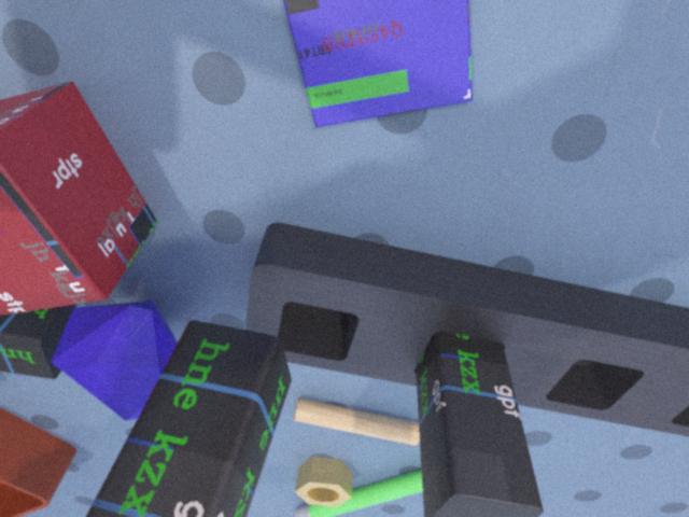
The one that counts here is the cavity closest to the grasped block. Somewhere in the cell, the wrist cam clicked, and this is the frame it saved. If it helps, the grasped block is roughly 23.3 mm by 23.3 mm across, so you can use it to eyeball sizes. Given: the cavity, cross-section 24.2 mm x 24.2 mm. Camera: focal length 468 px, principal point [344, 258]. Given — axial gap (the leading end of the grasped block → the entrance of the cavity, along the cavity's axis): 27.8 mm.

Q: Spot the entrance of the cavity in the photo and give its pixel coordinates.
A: [316, 333]

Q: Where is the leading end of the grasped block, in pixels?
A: [242, 352]

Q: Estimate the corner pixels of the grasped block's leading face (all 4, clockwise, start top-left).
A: [185, 317], [280, 336], [293, 382], [211, 365]

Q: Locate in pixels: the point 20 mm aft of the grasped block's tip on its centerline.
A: [209, 431]

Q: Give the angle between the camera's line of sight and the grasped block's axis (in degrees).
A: 65.7

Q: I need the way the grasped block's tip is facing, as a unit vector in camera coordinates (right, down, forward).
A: [0.23, -0.74, 0.63]

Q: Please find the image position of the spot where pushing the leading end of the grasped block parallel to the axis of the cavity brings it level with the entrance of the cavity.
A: [265, 277]

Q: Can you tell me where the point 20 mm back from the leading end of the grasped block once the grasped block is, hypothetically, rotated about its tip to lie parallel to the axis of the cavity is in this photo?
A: [220, 426]

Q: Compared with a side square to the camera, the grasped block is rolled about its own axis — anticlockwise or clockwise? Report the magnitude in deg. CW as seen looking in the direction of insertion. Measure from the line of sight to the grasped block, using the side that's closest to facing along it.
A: 22.1° anticlockwise

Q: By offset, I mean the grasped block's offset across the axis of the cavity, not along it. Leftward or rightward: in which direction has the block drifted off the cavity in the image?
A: Leftward

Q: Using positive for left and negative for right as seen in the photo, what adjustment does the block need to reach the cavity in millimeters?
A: -19 mm

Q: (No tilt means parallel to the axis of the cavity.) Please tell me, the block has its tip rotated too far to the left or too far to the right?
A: Too far to the right.

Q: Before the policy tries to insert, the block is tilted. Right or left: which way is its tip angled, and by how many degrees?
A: Right, 7.0 degrees

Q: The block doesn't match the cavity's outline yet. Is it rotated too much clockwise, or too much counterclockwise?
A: It's rotated too much counterclockwise.

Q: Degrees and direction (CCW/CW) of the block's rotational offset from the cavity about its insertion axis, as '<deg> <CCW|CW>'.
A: 12.5 CCW

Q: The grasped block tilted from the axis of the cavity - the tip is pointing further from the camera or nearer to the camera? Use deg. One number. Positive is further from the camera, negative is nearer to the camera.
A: -11.6

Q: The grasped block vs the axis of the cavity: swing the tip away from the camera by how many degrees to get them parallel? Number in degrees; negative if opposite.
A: 11.6

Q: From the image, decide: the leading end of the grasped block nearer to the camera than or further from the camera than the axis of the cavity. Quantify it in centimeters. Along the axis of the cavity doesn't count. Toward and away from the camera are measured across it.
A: 2.0 cm nearer

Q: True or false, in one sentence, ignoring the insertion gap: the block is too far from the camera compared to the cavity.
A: False, it is not too far from the camera.
